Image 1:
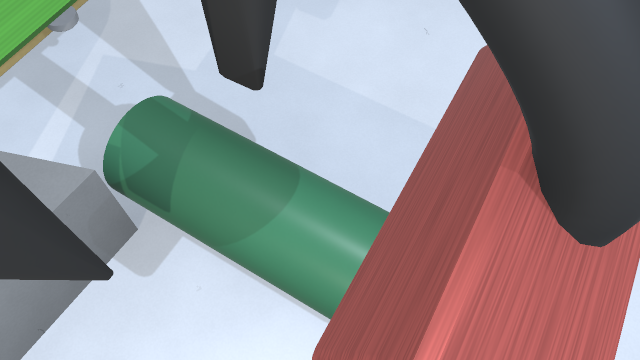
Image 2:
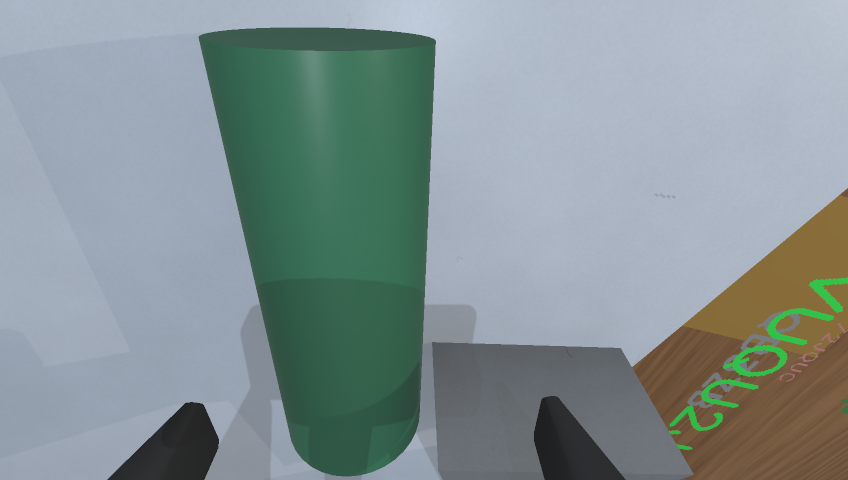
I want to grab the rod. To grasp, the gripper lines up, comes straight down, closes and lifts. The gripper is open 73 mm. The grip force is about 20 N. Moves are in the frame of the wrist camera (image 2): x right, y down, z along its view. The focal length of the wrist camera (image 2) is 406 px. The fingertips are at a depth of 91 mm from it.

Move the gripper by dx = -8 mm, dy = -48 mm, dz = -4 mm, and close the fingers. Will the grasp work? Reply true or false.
true

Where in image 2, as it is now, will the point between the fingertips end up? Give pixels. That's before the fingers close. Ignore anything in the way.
(336, 204)
